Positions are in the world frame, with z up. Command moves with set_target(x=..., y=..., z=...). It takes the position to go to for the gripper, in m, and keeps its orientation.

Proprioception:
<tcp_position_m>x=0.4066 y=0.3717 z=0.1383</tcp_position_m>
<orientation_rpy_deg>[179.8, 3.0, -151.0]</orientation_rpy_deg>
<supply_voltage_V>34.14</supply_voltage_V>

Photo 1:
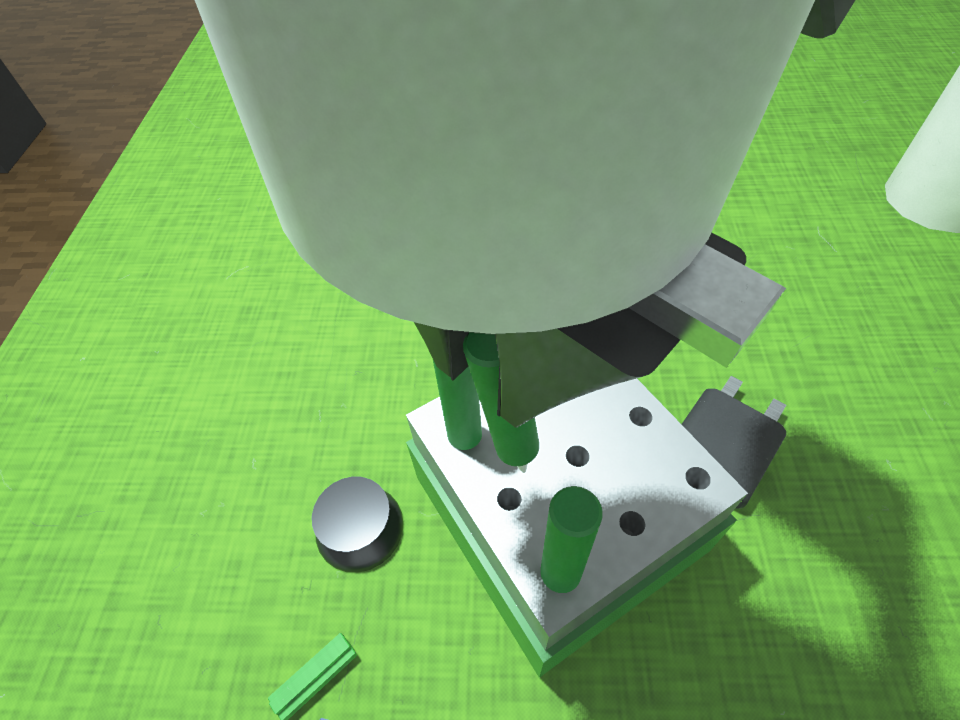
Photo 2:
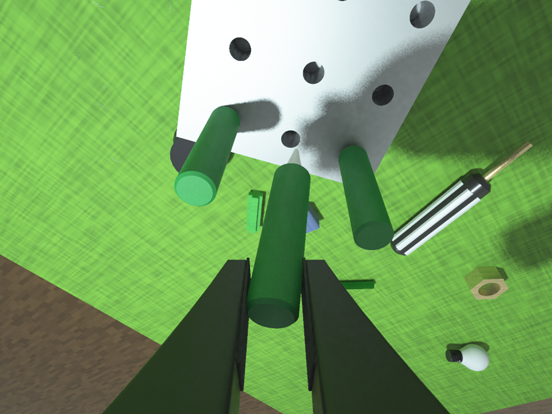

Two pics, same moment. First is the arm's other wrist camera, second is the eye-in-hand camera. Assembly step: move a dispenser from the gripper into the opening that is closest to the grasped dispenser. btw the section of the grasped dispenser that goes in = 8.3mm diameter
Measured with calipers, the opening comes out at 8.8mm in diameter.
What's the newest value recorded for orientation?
[179.8, 3.0, -151.0]
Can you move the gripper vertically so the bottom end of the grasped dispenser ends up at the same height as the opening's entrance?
set_target(x=0.4066, y=0.3717, z=0.1189)
